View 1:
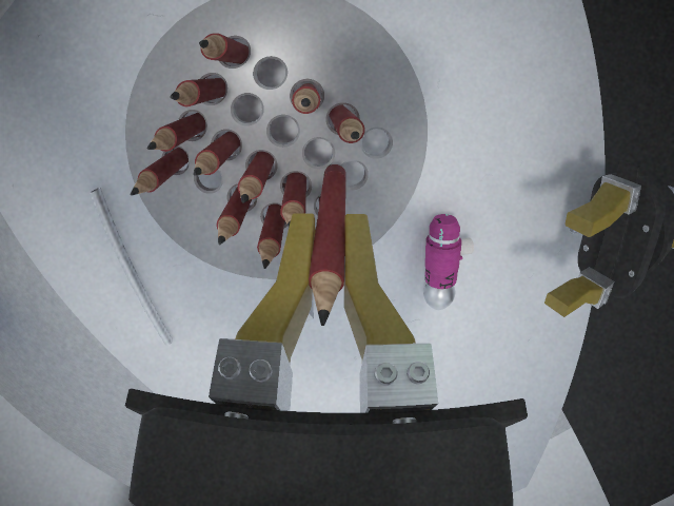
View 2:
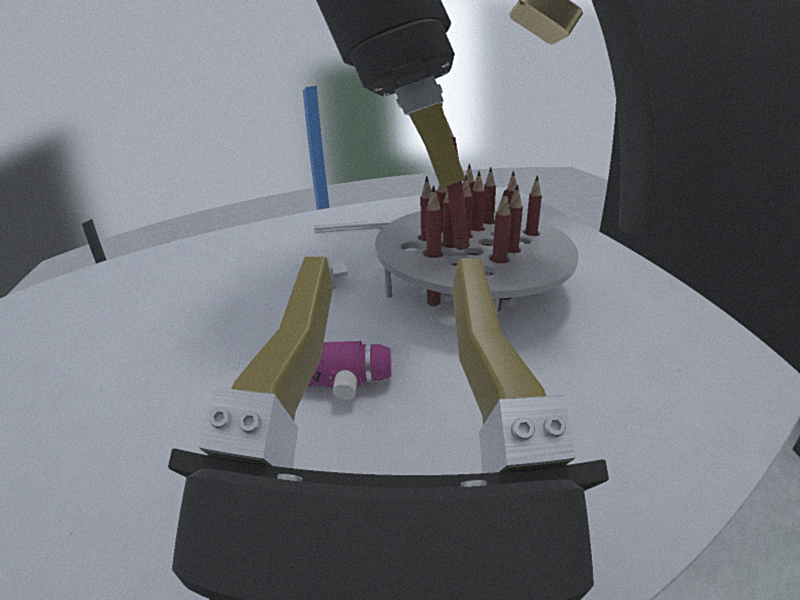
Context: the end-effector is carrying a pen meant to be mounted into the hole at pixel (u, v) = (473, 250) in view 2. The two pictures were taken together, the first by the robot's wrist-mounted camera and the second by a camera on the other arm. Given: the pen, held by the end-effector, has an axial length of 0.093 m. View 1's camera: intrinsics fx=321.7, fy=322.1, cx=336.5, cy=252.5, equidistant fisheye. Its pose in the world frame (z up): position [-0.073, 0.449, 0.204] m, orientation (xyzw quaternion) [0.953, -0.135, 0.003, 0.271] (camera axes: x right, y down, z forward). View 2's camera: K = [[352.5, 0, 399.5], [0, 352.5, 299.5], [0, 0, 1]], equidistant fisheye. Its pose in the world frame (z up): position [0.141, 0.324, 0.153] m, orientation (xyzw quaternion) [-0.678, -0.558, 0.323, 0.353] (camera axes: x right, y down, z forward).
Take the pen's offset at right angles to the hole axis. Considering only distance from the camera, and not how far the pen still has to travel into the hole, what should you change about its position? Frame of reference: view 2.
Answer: Move it farther from the camera

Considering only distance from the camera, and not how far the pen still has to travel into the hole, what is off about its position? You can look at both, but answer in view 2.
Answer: It is too close to the camera

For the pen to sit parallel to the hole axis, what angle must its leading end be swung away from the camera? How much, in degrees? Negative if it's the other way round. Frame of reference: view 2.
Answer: 5

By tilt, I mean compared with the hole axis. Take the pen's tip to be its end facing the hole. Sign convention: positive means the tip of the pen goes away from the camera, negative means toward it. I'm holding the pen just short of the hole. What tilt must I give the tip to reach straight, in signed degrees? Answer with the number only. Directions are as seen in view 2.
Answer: 5

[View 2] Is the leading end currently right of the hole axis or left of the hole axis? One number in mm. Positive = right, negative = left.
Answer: -8.4

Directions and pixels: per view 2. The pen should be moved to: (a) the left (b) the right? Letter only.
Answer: b

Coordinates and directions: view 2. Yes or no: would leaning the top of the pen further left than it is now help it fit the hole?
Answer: no
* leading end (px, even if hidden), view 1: [335, 173]
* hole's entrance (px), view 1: [318, 153]
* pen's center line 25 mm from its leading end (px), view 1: [333, 197]
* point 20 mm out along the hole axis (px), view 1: [319, 163]
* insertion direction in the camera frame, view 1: [-0.08, -0.52, 0.85]
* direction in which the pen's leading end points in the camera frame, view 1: [0.03, -0.63, 0.78]
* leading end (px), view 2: [462, 247]
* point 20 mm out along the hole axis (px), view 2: [475, 225]
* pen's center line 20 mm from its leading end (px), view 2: [459, 220]
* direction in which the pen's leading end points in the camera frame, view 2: [0.17, 0.89, 0.43]
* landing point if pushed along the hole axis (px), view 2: [462, 254]
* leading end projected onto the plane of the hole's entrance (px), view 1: [334, 170]

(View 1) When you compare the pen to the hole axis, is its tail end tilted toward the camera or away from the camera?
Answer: away

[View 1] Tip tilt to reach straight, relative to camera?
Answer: 7° away from the camera.
